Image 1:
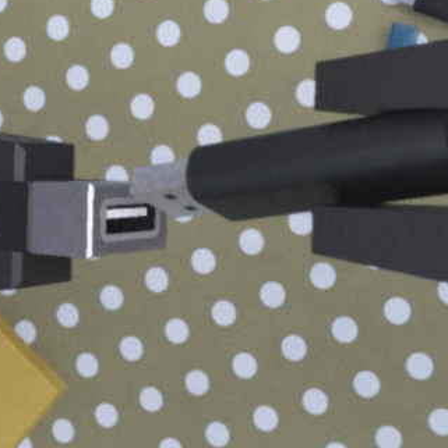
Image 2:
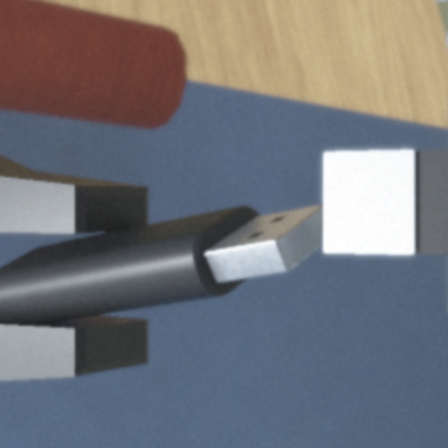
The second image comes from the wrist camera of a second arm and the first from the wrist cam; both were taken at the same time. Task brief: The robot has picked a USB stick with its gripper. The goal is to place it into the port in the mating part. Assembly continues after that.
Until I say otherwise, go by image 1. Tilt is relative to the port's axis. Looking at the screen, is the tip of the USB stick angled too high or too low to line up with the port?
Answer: Too low
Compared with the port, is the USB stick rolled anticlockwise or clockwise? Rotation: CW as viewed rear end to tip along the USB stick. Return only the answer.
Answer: clockwise
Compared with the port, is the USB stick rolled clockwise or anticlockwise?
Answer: clockwise
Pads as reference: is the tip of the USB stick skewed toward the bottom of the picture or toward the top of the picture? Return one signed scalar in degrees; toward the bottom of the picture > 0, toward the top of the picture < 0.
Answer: +8.8
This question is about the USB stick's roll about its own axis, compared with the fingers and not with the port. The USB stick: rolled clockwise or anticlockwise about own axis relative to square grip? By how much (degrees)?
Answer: clockwise, 22.4°
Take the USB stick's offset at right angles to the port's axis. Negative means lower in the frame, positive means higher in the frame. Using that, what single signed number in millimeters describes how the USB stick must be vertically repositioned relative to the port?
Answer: -4.3 mm
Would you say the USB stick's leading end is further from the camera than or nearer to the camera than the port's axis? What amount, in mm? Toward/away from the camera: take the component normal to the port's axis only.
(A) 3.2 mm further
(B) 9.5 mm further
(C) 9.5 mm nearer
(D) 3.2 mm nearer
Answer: D
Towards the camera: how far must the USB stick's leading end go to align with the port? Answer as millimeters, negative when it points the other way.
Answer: -3.2
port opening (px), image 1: (131, 218)
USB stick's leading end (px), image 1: (155, 193)
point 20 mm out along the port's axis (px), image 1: (228, 224)
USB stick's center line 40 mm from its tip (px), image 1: (374, 160)
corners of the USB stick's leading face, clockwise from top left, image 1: (133, 167), (179, 194), (176, 219), (128, 193)
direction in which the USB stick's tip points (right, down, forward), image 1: [-0.88, 0.14, 0.46]
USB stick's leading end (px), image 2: (307, 236)
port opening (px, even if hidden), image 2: (367, 202)
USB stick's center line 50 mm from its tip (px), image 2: (45, 282)
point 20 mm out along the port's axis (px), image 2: (246, 202)
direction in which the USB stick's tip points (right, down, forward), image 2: [0.87, -0.15, -0.46]
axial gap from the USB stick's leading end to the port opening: 7.4 mm
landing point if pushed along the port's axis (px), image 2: (354, 237)
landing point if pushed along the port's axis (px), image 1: (120, 192)
